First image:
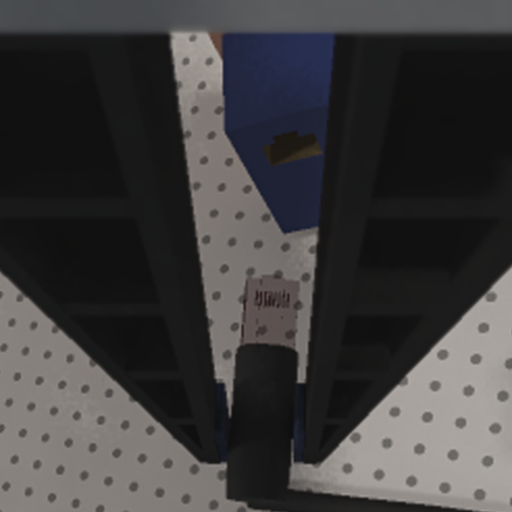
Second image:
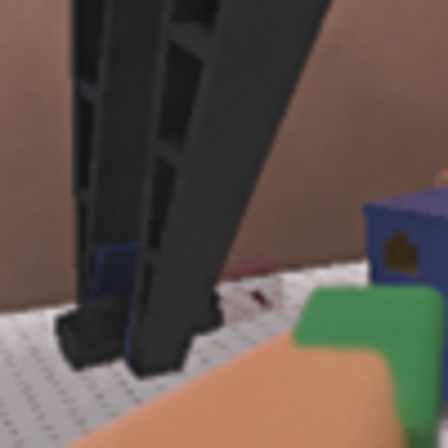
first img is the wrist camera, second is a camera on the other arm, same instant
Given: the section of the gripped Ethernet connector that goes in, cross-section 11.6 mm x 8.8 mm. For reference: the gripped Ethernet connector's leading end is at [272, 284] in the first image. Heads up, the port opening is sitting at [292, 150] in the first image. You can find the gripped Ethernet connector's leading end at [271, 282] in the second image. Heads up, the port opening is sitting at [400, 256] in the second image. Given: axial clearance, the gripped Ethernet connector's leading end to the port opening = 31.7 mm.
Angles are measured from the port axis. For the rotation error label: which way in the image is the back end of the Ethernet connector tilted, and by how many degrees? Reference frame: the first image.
Left, 7°
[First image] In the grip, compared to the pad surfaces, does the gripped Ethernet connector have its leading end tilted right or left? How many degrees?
right, 4 deg
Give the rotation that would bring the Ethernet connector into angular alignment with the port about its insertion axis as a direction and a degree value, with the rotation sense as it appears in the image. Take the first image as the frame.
anticlockwise 19 deg
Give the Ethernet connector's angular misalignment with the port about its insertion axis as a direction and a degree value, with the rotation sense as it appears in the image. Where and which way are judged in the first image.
clockwise 19 deg
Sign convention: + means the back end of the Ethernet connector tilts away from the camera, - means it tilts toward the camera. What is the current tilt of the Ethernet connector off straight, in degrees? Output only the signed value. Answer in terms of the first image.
+7
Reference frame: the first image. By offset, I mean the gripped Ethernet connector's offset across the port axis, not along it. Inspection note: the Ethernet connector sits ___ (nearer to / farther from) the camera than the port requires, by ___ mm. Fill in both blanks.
Farther from, 2 mm
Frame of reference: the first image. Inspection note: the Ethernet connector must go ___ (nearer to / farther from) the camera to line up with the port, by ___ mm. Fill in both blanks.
Nearer to, 2 mm
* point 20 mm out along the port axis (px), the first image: [296, 229]
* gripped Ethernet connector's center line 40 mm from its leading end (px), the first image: [258, 465]
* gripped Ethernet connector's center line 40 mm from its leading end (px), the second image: [100, 333]
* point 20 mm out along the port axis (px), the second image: [331, 273]
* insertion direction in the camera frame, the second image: [0.72, -0.21, 0.66]
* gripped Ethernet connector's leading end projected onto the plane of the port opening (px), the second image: [383, 255]
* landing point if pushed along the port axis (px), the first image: [267, 157]
